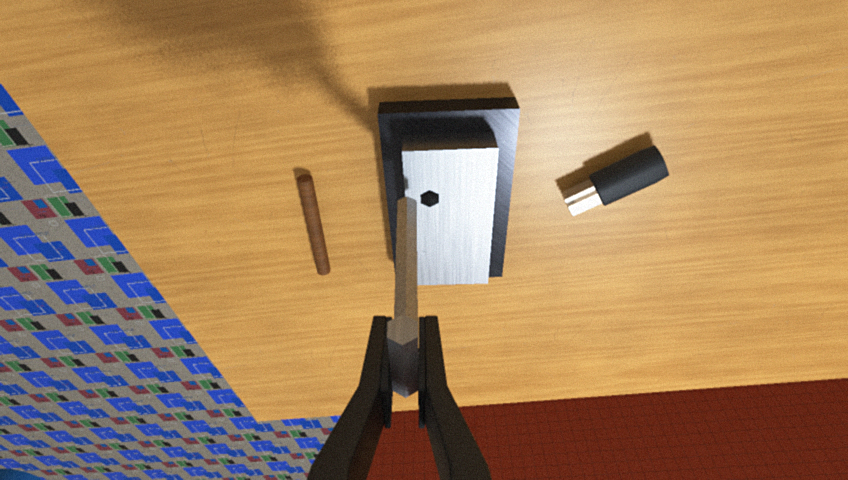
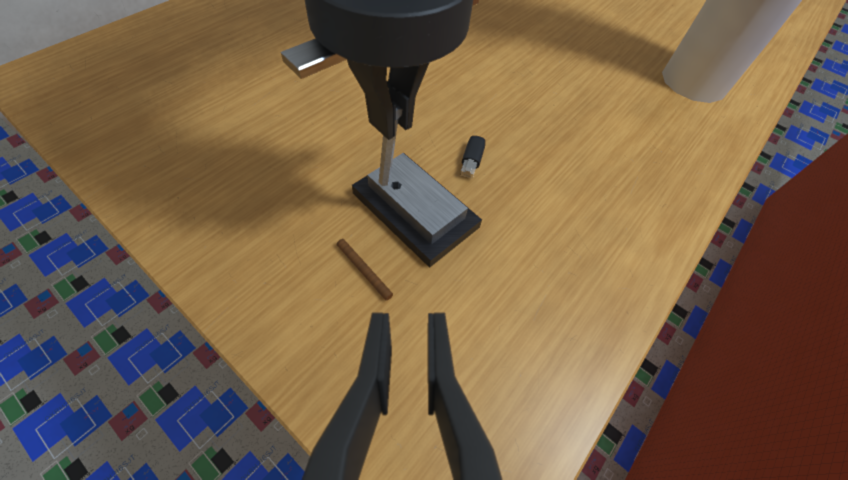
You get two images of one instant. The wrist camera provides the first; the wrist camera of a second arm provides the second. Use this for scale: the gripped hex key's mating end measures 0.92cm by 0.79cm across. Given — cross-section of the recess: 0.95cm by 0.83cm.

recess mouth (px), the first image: x=429, y=198
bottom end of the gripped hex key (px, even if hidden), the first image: x=407, y=203
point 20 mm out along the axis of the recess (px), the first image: x=430, y=227
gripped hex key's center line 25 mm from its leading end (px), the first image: x=406, y=247
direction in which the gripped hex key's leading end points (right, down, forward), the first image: [-0.02, -0.73, 0.68]
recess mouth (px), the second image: x=396, y=185
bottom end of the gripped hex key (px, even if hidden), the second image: x=384, y=182
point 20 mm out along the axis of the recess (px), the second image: x=396, y=168
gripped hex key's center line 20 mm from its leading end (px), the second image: x=385, y=166
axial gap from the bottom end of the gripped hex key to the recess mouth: 8.1 mm
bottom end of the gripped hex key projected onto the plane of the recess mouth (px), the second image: x=384, y=188
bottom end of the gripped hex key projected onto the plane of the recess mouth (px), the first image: x=407, y=192
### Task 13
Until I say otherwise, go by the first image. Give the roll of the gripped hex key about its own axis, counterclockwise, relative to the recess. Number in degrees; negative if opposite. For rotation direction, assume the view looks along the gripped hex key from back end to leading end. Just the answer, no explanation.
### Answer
-2
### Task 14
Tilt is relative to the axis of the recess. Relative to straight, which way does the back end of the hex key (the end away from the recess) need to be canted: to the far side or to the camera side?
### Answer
Camera side
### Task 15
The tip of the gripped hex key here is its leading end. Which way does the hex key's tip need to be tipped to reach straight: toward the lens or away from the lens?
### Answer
Away from the lens, by 7°.
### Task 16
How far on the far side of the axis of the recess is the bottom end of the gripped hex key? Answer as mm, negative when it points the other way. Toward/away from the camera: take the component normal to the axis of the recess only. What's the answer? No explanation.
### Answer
-3.2
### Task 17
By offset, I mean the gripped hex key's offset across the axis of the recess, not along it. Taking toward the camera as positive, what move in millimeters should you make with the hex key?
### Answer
-3.2 mm
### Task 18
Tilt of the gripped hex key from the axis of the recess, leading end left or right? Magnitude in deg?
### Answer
1° left
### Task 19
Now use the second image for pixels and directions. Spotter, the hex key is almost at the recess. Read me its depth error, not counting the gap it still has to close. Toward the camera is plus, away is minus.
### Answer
+3.3 mm
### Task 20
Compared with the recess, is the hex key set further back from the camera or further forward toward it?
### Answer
Further forward
